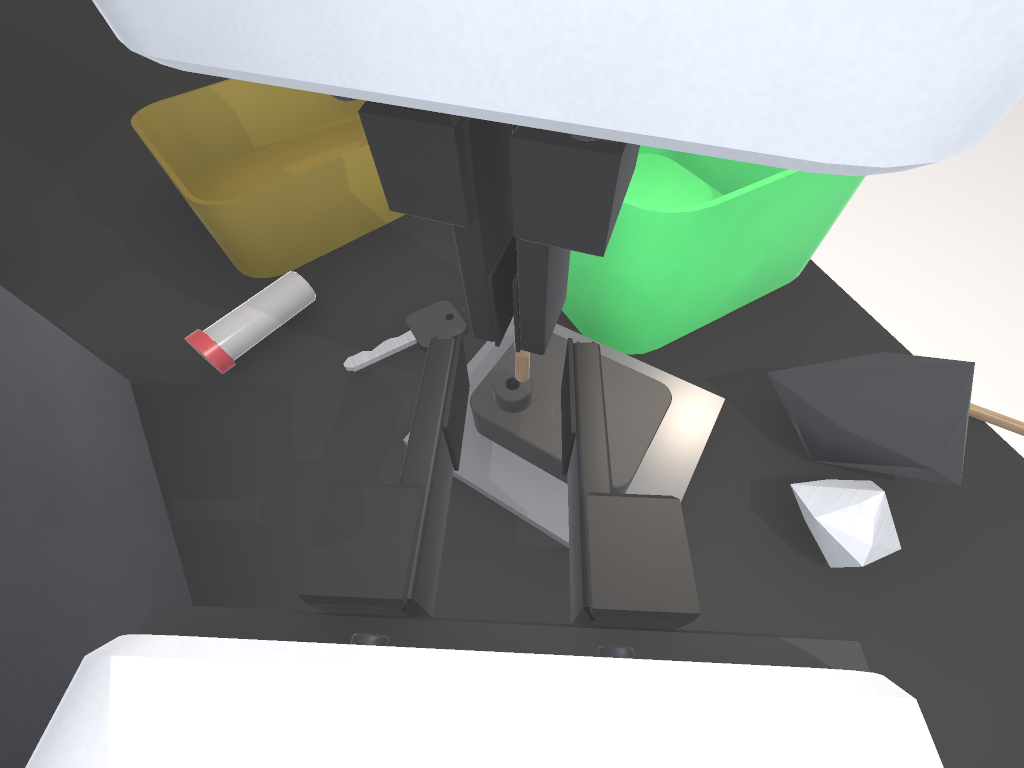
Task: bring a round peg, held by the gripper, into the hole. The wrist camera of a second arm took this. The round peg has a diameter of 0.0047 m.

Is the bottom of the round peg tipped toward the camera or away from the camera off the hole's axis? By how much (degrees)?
Toward, 5°

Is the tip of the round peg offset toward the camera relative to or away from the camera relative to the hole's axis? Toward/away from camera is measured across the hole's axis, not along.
Toward

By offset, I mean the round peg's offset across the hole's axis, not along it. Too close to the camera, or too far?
Too close.

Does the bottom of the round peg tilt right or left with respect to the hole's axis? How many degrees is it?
Left, 1°
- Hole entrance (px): (512, 383)
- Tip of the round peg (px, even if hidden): (522, 377)
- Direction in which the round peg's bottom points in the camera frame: [0.01, 0.64, 0.77]
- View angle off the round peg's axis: 40°
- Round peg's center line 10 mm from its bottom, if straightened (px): (521, 359)
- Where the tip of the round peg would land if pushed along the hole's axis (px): (522, 388)
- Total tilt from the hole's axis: 5°
